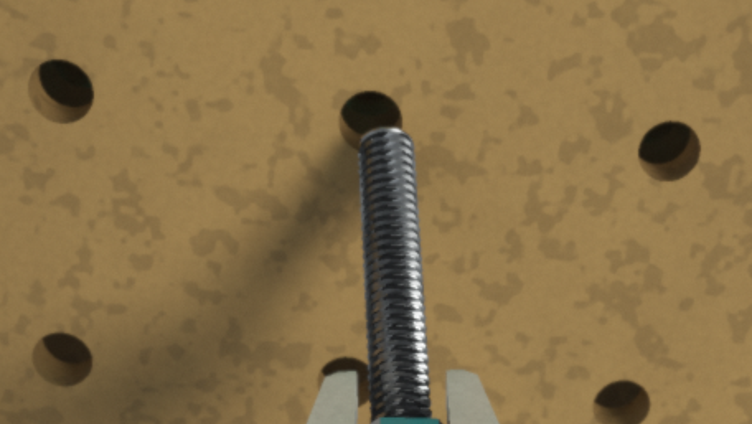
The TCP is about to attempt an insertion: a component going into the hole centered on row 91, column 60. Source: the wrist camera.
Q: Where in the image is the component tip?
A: [386, 143]
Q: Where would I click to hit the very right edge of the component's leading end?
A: [412, 148]
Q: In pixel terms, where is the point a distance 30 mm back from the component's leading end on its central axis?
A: [399, 389]
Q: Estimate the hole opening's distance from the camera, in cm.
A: 16.8 cm
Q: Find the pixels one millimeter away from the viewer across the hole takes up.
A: 9.4
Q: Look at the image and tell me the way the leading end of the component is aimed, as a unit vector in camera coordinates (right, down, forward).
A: [-0.06, -0.88, 0.48]
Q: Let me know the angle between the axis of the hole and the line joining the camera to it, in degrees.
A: 19°
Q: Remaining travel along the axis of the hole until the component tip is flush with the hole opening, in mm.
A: 2 mm
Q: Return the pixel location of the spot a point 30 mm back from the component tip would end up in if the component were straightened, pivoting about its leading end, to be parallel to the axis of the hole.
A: [389, 247]
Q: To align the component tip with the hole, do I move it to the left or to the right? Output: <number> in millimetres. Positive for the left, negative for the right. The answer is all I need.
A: 33
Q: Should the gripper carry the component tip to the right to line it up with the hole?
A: No
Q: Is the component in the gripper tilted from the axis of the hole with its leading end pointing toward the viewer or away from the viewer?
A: Toward
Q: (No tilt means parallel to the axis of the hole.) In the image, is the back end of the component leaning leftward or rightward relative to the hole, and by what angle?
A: Rightward, 12°
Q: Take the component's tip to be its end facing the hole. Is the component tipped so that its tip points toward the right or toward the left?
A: Its tip points toward the left.
